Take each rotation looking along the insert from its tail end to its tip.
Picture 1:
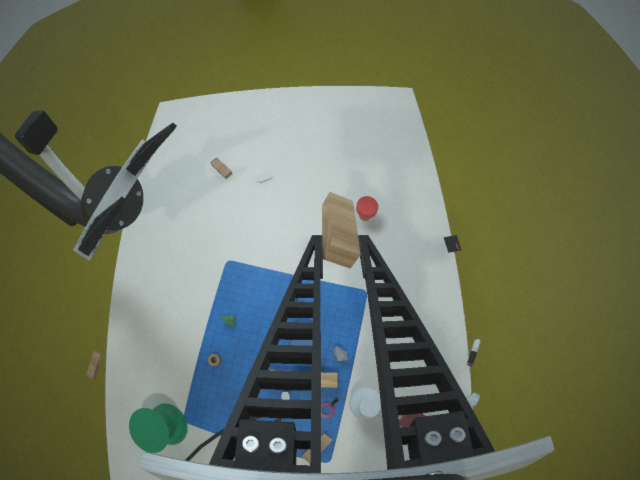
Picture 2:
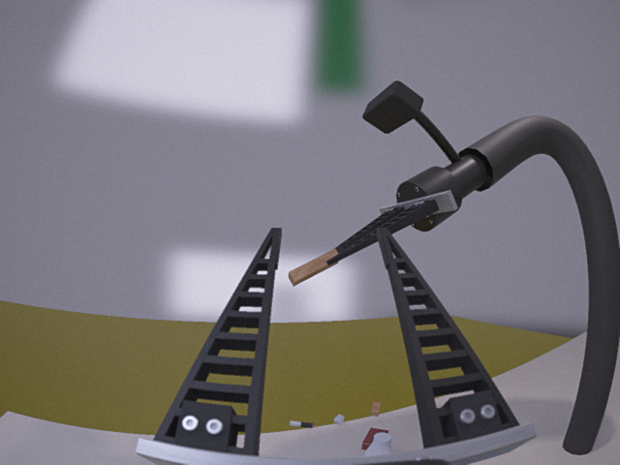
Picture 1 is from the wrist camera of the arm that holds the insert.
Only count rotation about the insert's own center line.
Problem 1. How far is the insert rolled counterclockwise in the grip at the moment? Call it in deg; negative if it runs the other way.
-24.7
